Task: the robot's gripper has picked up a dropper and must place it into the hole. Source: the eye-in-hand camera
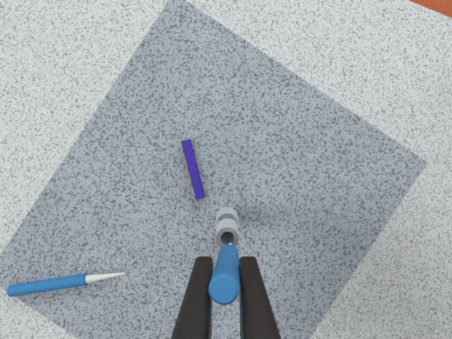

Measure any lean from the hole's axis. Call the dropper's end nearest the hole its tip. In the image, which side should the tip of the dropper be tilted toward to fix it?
Left
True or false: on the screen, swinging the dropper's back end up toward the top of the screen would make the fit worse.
True
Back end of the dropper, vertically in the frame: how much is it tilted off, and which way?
4°, up
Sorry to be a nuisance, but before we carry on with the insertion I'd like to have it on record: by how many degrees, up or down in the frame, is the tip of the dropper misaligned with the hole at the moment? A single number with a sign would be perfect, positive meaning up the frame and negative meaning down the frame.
-4°
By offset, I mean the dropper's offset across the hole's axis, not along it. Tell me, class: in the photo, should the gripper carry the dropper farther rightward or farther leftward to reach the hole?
It should carry it farther leftward.
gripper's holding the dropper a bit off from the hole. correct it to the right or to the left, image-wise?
to the left
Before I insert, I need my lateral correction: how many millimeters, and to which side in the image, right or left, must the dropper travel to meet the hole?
1.8 mm, left
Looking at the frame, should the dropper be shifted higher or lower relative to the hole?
Higher
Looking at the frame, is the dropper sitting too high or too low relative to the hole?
Too low
